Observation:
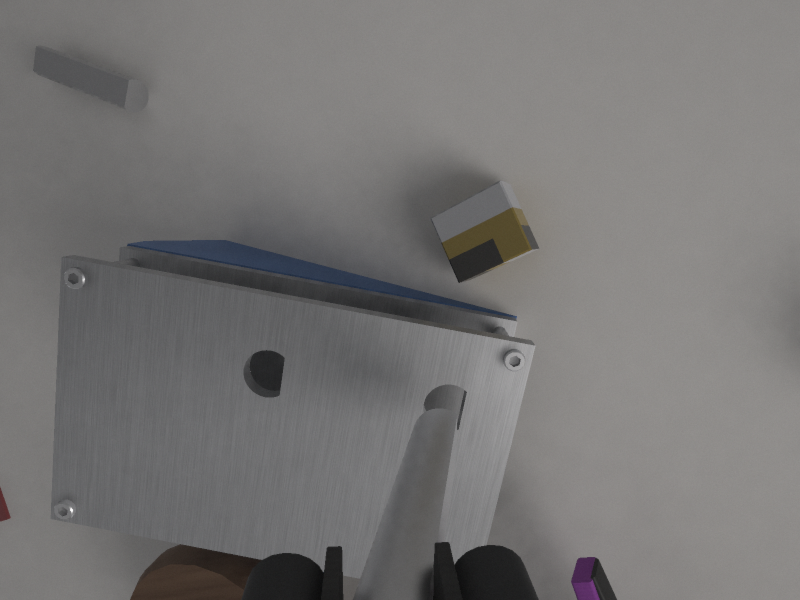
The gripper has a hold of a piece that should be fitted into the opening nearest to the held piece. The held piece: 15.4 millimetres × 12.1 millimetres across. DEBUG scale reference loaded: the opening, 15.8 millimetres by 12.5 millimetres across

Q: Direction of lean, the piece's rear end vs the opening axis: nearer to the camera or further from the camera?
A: Nearer

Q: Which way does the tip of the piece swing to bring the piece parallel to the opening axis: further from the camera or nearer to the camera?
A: Nearer

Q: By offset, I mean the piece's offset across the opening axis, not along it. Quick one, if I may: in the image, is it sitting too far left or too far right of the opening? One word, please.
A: left

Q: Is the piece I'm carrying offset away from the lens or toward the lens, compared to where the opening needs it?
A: It's offset toward the lens.

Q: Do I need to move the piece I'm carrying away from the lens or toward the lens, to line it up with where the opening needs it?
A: I need to move it away from the lens.

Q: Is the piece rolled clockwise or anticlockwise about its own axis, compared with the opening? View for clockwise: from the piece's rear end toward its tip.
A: Anticlockwise

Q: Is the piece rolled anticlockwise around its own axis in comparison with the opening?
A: Yes

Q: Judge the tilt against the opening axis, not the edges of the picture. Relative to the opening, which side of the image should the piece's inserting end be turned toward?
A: Left

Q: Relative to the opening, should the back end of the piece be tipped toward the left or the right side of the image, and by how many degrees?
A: Toward the right side, 7 degrees
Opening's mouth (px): (448, 408)
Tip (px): (440, 434)
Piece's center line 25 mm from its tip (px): (430, 482)
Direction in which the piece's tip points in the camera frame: [0.17, -0.17, 0.97]
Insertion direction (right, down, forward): [0.05, -0.20, 0.98]
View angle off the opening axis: 24°
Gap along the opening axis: 20.5 mm
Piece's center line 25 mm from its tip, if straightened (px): (444, 485)
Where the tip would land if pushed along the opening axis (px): (438, 404)
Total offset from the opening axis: 3.2 mm
